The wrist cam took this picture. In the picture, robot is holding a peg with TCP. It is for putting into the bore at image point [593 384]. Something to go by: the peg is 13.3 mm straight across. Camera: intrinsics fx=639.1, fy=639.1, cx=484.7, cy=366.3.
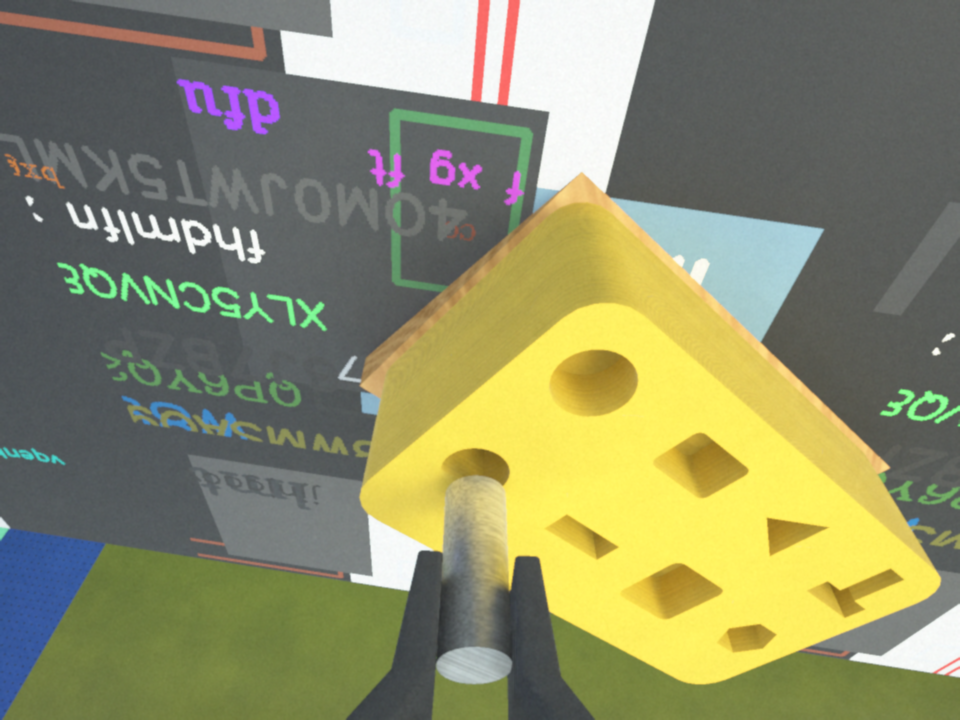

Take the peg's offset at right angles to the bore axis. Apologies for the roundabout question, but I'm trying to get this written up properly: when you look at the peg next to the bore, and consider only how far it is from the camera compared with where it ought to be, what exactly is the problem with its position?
It's too far from the camera

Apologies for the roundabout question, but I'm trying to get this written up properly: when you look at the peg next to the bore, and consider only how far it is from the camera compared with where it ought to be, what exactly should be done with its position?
Move it closer to the camera

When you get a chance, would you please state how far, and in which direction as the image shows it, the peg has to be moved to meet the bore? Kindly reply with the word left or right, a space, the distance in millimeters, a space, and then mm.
right 25.4 mm

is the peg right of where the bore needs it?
no
